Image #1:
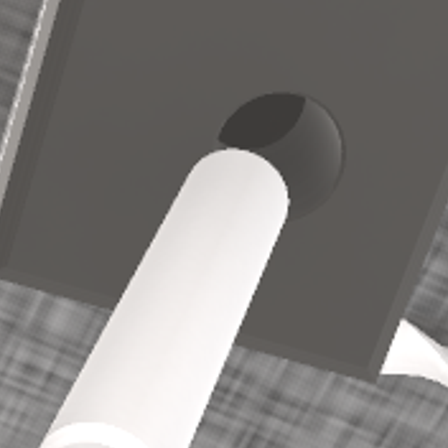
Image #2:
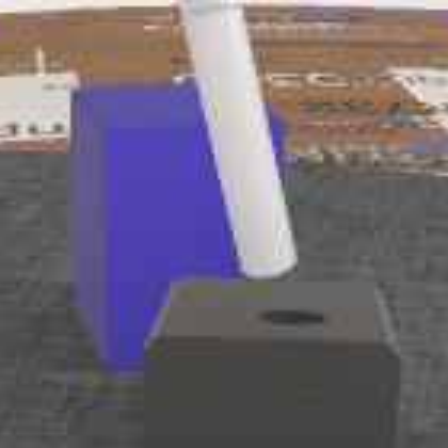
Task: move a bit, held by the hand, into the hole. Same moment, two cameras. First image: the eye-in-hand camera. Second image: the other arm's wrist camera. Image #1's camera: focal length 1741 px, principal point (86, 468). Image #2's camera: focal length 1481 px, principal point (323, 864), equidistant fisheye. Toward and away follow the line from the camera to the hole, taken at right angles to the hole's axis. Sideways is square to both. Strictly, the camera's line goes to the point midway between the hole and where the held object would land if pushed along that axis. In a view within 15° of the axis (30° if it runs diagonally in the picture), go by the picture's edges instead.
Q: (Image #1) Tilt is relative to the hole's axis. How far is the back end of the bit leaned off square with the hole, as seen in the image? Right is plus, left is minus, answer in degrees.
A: -19°

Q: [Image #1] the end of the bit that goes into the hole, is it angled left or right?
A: right

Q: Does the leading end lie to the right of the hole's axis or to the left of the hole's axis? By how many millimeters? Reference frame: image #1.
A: Left, 4.4 mm

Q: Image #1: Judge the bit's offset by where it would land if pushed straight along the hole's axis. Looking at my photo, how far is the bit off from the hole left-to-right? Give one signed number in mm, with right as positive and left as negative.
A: -4.4 mm

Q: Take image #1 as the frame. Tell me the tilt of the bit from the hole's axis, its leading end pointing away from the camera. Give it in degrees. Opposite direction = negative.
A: -2

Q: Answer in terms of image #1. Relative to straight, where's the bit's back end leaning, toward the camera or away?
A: It's leaning away from the camera.

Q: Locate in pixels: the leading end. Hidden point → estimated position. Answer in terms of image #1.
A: (238, 194)

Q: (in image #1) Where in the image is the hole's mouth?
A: (278, 157)

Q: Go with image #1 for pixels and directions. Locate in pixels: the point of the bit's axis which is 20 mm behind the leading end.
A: (184, 304)

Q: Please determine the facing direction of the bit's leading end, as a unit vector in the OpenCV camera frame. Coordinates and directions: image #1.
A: [0.27, -0.55, 0.79]

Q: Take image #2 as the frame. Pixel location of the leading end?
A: (270, 269)

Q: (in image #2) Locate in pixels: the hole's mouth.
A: (292, 317)

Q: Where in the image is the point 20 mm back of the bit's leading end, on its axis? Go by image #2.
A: (244, 156)

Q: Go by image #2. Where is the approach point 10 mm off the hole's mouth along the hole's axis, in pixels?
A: (294, 258)

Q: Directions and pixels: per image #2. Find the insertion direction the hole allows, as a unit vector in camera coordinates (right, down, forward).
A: [-0.05, 0.84, 0.54]

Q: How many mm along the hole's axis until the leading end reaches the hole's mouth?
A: 8.4 mm

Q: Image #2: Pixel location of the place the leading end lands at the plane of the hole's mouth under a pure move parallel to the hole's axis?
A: (268, 319)

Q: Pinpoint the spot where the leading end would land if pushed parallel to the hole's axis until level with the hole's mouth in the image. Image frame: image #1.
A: (229, 168)
